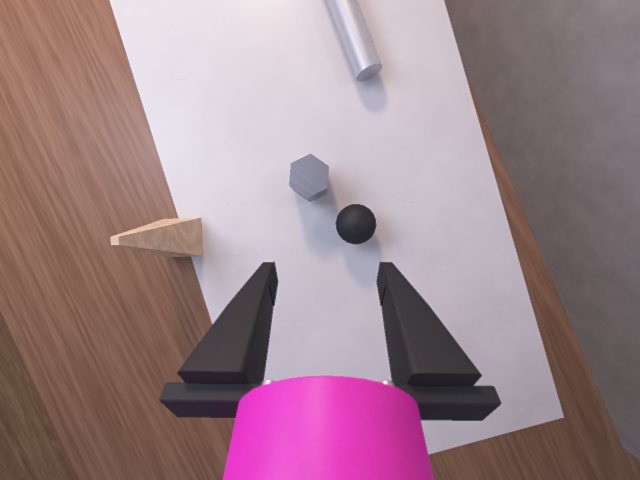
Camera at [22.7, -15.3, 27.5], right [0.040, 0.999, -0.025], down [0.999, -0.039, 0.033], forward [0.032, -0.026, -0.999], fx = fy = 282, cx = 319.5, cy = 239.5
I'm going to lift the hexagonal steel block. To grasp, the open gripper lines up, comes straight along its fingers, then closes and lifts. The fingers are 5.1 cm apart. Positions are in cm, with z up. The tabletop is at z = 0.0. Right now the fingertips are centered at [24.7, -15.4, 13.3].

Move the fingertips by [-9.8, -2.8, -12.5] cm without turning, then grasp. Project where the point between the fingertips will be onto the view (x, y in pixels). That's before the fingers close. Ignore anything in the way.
[293, 149]

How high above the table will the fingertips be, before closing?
0.8 cm

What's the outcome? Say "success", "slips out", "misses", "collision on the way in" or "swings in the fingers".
collision on the way in

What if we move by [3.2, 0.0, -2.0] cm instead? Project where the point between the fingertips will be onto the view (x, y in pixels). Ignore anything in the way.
[329, 322]

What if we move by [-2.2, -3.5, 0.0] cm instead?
[257, 230]

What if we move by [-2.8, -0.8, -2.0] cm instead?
[311, 219]

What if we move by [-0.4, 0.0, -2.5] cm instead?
[326, 258]

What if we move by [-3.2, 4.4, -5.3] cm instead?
[388, 212]

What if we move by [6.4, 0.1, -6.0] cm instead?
[332, 347]

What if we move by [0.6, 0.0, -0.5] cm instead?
[327, 281]

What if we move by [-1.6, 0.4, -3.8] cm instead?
[332, 238]
